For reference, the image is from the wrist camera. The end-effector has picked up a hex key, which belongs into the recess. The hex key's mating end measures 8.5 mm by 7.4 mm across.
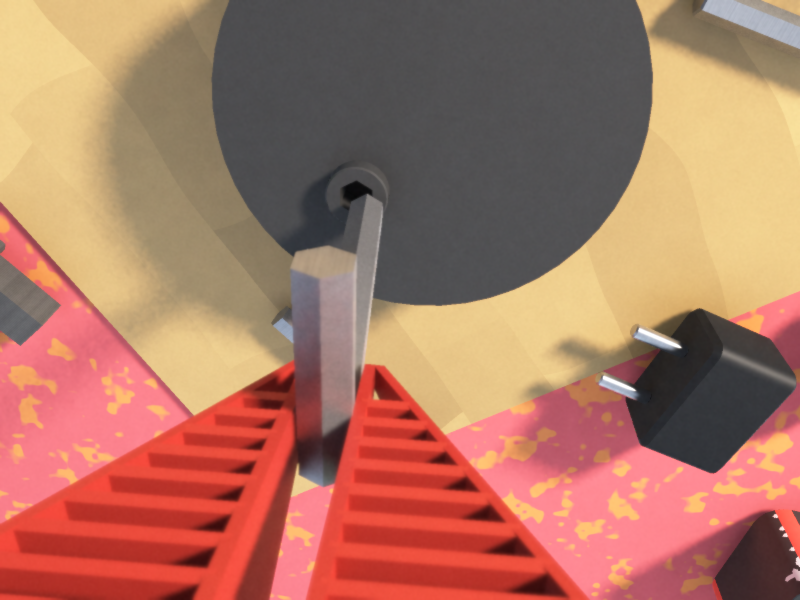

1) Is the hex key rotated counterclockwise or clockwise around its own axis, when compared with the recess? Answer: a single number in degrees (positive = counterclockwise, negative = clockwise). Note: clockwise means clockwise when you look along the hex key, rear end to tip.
0
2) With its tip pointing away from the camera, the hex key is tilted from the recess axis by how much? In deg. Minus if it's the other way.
1
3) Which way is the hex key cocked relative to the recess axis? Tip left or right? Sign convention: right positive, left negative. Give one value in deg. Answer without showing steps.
-2
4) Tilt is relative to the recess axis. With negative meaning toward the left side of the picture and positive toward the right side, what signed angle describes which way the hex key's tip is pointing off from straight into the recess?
-2°
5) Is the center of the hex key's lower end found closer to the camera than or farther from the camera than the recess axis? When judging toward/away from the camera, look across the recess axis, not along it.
Farther
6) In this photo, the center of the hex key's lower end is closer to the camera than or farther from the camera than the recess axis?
Farther
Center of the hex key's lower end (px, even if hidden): (366,209)
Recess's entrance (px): (356,197)
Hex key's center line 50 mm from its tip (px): (347,322)
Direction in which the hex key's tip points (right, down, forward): [0.03, -0.50, 0.86]
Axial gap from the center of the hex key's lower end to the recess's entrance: 1 mm
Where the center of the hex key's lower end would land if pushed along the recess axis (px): (367,207)
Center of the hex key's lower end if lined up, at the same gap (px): (355,200)
